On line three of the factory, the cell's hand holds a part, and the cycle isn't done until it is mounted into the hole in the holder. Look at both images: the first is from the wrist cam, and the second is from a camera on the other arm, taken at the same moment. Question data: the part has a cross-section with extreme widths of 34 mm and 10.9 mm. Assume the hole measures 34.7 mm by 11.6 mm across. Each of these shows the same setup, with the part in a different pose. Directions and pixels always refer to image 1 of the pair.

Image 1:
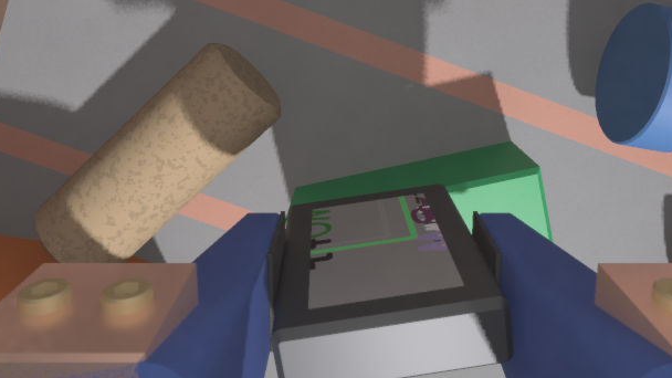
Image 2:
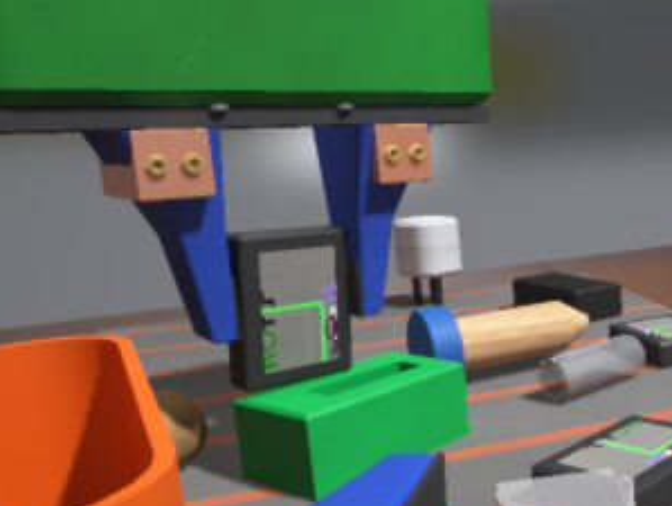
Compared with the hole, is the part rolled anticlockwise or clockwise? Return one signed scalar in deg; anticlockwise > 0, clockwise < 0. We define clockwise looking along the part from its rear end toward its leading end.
-5
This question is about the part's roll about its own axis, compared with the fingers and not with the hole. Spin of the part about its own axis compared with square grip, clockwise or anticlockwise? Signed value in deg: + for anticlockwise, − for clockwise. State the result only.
8
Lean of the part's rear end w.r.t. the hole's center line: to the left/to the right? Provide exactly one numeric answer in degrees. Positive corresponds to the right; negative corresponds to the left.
2
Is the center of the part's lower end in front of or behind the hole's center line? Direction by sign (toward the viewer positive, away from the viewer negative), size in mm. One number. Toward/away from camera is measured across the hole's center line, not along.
17
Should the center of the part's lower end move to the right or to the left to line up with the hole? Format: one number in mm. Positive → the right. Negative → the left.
13

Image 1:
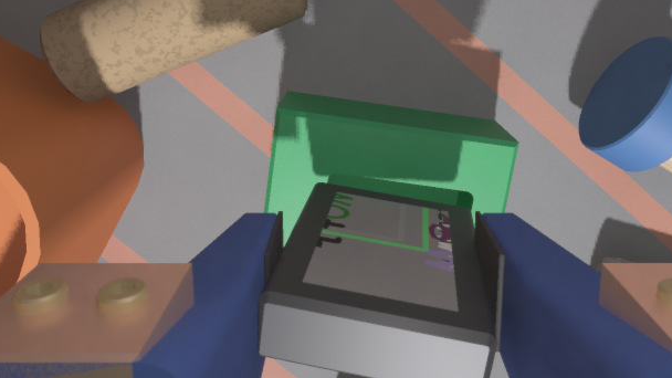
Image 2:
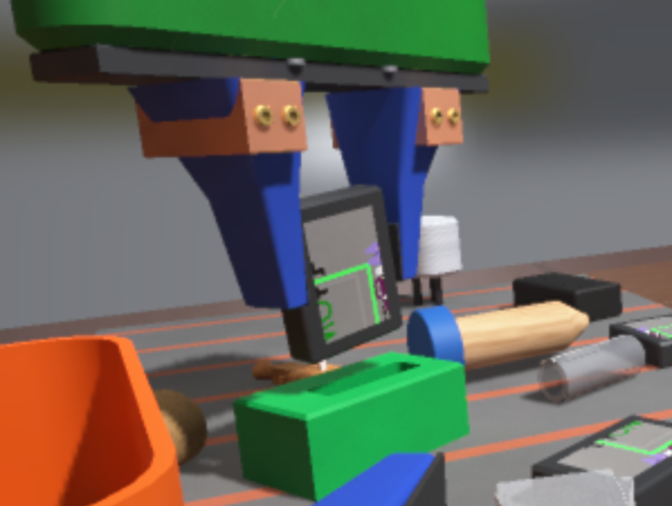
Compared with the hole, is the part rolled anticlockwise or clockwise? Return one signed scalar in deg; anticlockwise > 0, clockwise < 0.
0
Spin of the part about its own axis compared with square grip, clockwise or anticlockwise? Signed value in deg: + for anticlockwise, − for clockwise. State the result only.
-8
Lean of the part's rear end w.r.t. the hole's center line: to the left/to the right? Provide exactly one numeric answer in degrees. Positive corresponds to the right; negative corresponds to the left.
-7
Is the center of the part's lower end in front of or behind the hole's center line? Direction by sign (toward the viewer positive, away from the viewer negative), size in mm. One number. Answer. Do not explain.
3
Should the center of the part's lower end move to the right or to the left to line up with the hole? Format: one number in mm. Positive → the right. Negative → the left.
2

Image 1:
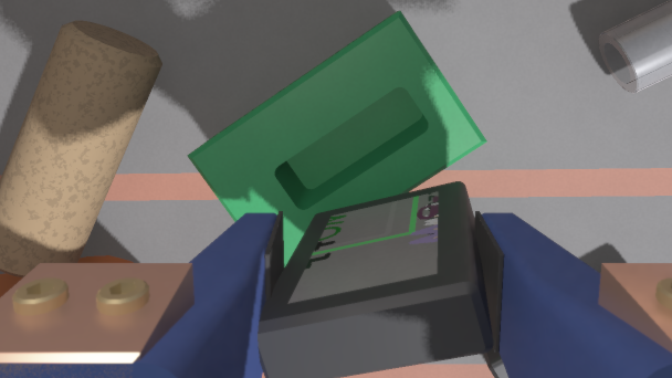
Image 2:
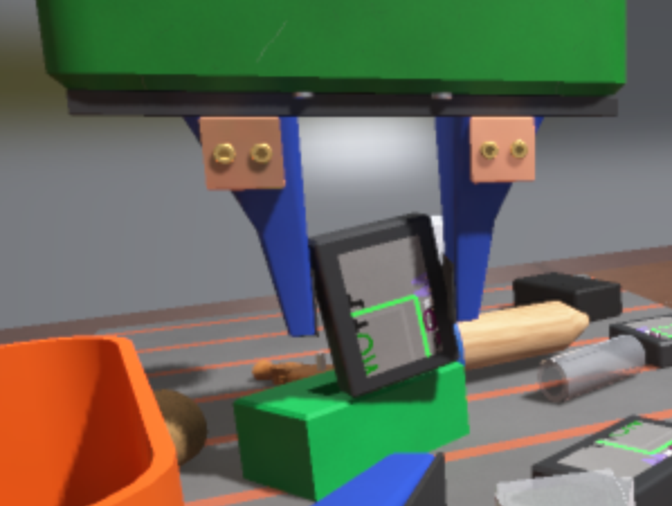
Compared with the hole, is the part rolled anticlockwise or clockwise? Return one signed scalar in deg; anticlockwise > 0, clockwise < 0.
-18
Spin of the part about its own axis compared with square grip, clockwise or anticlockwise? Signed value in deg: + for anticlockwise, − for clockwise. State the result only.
17
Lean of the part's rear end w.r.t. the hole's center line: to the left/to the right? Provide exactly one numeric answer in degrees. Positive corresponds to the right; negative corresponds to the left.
-7
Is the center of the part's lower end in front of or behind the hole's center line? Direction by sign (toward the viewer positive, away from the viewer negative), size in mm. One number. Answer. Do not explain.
-15
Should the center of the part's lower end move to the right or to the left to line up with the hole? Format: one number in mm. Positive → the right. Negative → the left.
-9

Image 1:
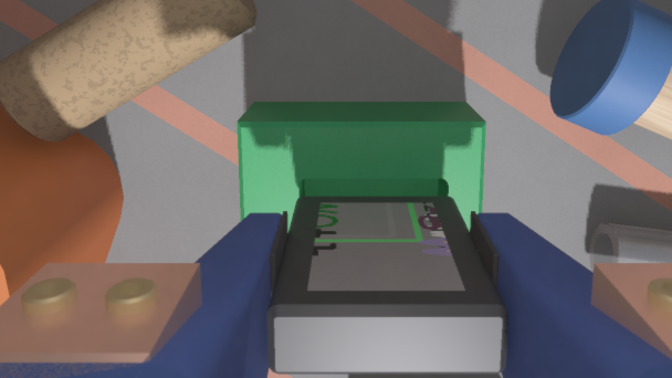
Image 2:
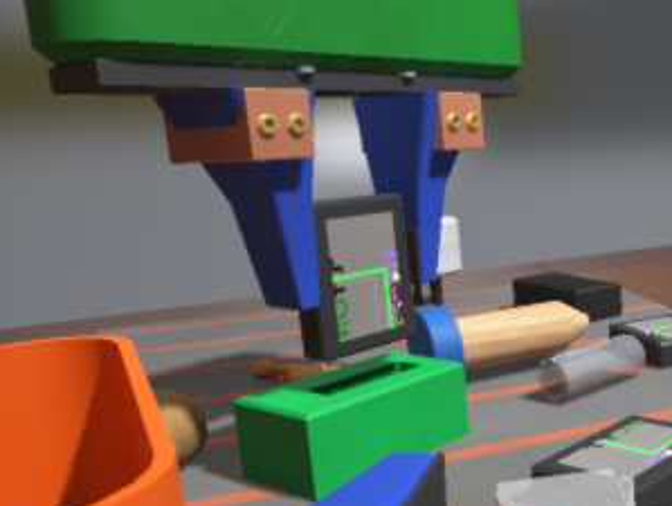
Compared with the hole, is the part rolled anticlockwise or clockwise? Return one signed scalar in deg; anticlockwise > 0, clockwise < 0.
0
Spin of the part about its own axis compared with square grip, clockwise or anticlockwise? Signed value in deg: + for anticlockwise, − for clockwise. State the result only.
0
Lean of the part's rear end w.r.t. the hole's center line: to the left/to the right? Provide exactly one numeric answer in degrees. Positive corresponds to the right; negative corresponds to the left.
0
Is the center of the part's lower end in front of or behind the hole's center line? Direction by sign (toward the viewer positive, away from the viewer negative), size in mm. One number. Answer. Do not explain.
0
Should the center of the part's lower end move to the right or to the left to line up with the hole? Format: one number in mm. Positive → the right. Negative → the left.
0

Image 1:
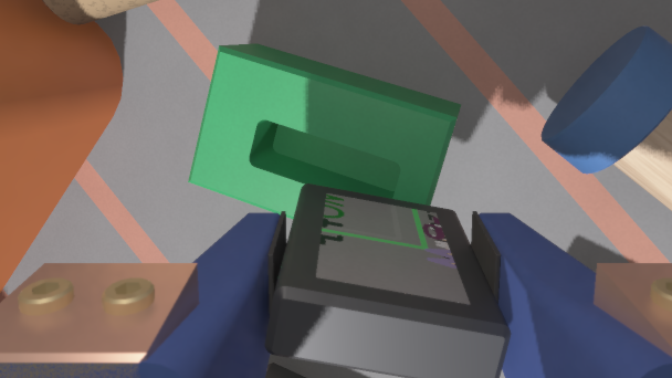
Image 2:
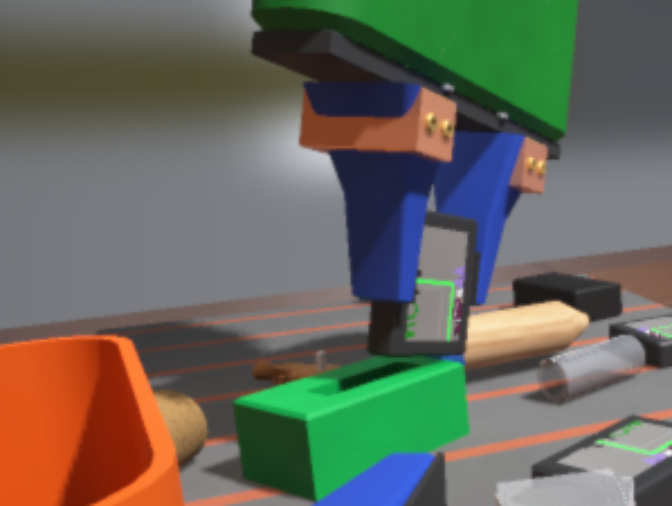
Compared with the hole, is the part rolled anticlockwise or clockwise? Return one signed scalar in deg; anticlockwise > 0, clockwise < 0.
4
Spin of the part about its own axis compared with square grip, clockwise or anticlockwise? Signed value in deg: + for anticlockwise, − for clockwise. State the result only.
-11
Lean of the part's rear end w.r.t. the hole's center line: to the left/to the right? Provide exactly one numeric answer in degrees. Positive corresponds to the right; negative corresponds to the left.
13
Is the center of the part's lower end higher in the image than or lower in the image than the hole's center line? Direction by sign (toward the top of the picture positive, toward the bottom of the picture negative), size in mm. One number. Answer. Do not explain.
-10
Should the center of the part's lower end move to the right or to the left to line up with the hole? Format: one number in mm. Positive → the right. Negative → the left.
-13
